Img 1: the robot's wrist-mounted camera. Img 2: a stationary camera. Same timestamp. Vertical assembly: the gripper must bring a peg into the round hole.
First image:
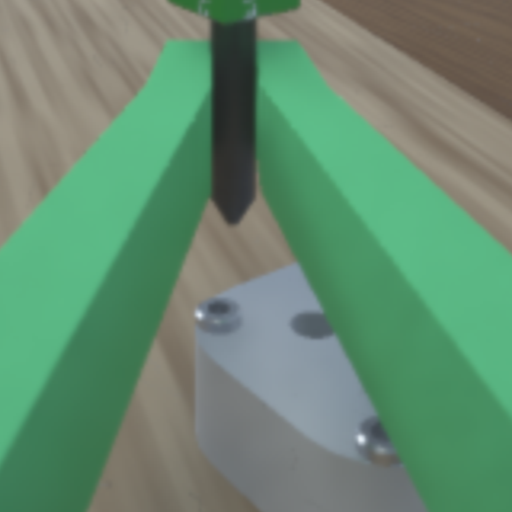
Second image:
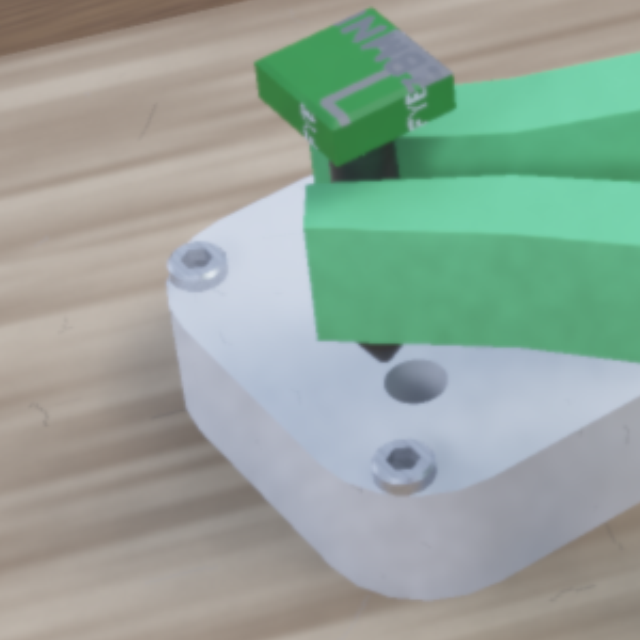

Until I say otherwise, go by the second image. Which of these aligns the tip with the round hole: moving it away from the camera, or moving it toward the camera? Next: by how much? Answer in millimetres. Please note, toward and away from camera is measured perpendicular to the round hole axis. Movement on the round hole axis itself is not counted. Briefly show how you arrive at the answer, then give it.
The second image: tip at (384, 356), round hole at (416, 381)
The first image: tip at (232, 222), round hole at (314, 325)
Let g be the gap along the axis, d the offset away from the second image's camera, and s the offset to the right in the second image
s ≈ -2.6 mm
In the second image it looks 2.5 mm out along the axis: 0.73 g + 0.68 d = 2.5
In the first image it looks -10.5 mm across the axis (right is positive): 0.98 d + 0.2 s = -10.5
Solving: g = 12.9 mm, d = -10.2 mm
Answer: Away, 10.2 mm
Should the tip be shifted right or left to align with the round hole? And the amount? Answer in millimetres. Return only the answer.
Right, 2.6 mm
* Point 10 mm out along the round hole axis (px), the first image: (315, 250)
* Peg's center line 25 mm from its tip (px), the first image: (233, 32)
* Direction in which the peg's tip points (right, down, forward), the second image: [0.06, 0.75, 0.66]
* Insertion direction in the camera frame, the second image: [0.06, 0.75, 0.66]
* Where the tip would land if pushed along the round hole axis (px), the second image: (395, 459)
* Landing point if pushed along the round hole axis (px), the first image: (232, 317)
